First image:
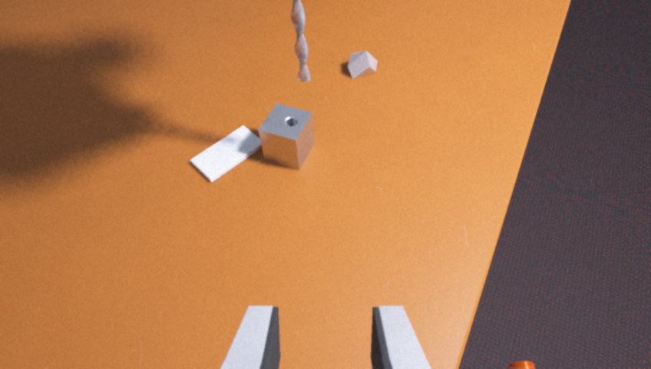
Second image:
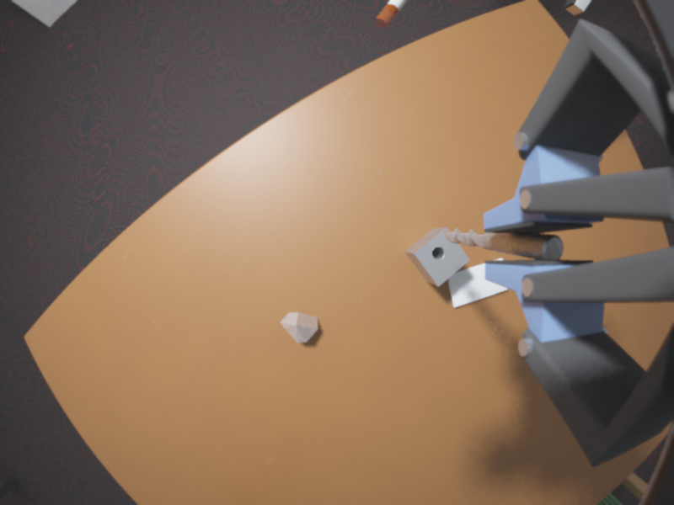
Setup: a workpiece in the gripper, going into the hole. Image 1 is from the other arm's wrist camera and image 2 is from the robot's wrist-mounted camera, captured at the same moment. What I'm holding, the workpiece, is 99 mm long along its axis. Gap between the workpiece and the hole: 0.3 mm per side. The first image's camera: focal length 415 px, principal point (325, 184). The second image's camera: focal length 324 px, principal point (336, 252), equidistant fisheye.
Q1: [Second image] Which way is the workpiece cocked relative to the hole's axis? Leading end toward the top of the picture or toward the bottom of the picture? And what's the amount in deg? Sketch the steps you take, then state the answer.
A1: Leading end at (448, 235)
50 mm back along its center line: (485, 239)
If it were straight, that would be at (486, 233)
The difference has a component of 5.9 px toward the bottom of the picture
At about 2.39 px/mm, that's 5.9 / 2.39 = 2.5 mm
Its rear end leans asin(2.5 / 50) = 3° that way, so its leading end points toward the top of the picture
So: 3° up

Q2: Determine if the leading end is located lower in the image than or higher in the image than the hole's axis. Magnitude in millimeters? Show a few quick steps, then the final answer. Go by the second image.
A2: Leading end at (448, 235), hole at (438, 253)
Gap along the axis ≈ 42.4 mm
Pushed straight in, it lands at (428, 235)
Its miss has a component of 16.7 px toward the top of the picture
Scale that way ≈ 1.44 px/mm
Offset = 16.7 / 1.44 = 11.6 mm
So: 11.6 mm higher

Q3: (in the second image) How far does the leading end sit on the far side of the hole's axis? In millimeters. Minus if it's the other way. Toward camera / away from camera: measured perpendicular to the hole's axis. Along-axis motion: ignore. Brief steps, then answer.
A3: The second image: leading end at (448, 235), hole at (438, 253)
The first image: leading end at (304, 79), hole at (291, 121)
Let g be the gap along the axis, d the offset away from the second image's camera, and s the offset downward in the second image
s ≈ -11.6 mm
In the second image it looks 4.3 mm out along the axis: 0.3 g + 0.95 d + 0.08 s = 4.3
In the first image it looks 25.0 mm out along the axis: 0.72 g - 0.23 d + 0.65 s = 25.0
Solving: g = 42.6 mm, d = -8.0 mm
So: -8.0

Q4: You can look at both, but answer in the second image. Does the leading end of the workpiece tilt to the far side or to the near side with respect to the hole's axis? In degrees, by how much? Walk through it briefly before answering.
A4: Leading end at (448, 235)
50 mm back along its center line: (485, 239)
If it were straight, that would be at (486, 233)
The difference has a component of 0.8 px to the near side
At about 2.09 px/mm, that's 0.8 / 2.09 = 0.4 mm
Its rear end leans asin(0.4 / 50) = 0° that way
So: 0°
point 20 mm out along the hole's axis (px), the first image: (288, 100)
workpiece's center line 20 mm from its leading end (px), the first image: (301, 51)
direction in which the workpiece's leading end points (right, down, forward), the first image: [0.04, 0.64, 0.76]
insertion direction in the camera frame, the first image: [0.03, 0.61, 0.79]
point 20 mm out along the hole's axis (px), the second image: (447, 254)
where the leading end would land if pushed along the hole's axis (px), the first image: (308, 127)
